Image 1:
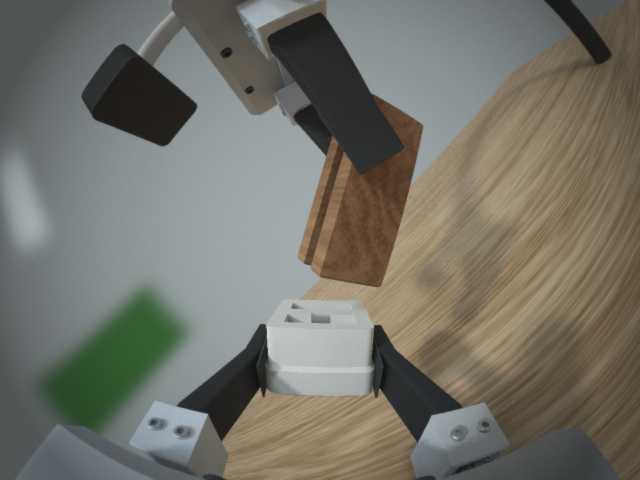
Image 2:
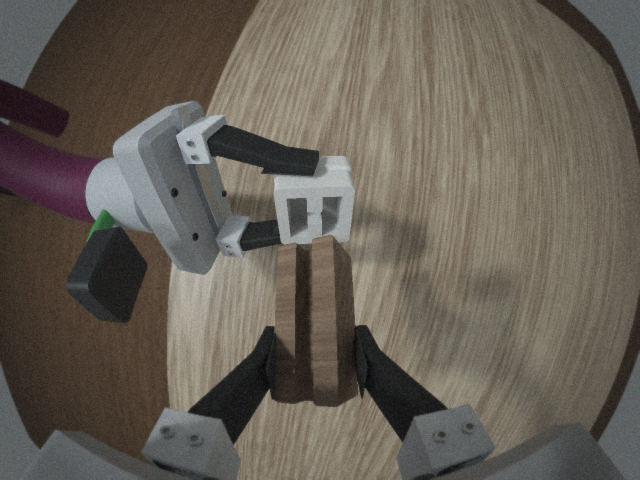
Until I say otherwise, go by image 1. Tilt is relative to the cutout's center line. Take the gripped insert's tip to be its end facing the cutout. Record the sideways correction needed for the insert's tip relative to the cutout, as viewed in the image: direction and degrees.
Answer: Right, 15.5°

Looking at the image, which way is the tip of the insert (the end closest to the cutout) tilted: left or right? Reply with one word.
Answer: left

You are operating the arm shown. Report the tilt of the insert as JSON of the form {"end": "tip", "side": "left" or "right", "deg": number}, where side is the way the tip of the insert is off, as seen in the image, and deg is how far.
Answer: {"end": "tip", "side": "left", "deg": 15.5}

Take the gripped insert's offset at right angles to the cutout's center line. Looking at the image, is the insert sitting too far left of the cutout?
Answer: No

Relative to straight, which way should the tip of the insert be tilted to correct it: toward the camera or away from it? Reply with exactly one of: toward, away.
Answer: toward
